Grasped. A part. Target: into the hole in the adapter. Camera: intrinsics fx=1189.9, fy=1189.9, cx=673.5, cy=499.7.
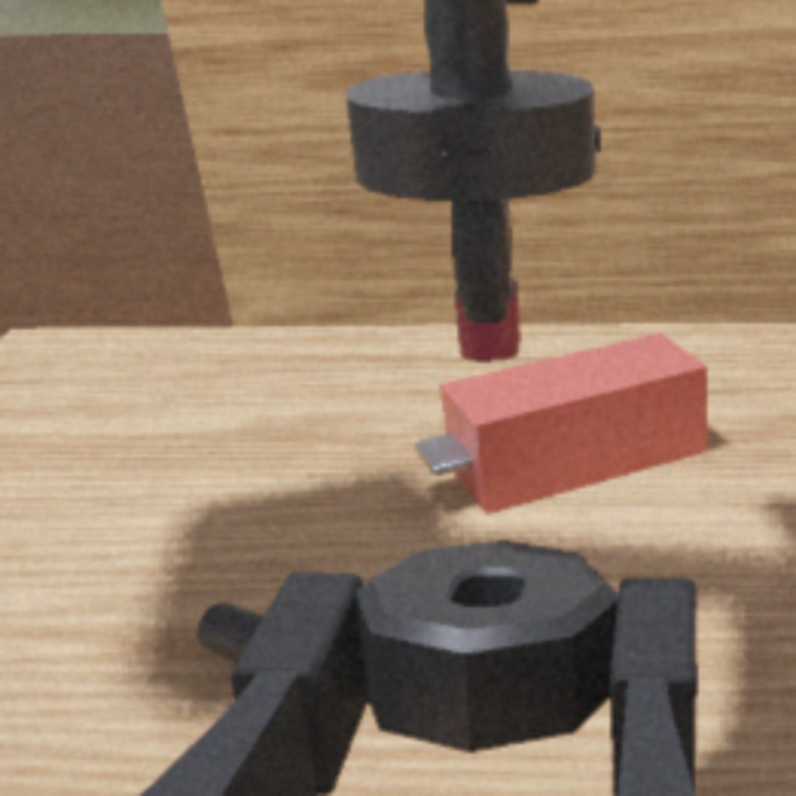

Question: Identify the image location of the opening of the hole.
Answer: (488, 586)
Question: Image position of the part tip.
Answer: (490, 347)
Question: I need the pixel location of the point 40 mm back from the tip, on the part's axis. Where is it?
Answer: (469, 59)
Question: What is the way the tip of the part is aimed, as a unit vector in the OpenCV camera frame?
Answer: [0.00, 0.88, 0.47]
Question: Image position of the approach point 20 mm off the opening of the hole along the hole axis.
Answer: (482, 443)
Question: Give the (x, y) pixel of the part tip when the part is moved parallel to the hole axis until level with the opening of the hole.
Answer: (497, 525)
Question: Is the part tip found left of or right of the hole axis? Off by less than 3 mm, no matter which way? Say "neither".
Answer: neither
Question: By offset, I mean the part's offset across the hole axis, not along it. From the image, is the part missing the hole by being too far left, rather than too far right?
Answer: No
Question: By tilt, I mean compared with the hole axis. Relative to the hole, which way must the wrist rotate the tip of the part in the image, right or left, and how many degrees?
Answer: Left, 2 degrees
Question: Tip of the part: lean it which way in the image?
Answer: Left
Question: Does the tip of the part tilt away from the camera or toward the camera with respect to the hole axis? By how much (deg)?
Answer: away, 9°
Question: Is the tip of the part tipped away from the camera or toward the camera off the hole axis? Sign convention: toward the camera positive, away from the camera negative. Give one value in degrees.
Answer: -9
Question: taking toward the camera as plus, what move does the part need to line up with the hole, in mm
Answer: +24.3 mm
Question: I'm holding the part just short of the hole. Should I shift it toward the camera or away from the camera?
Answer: I should shift it toward the camera.
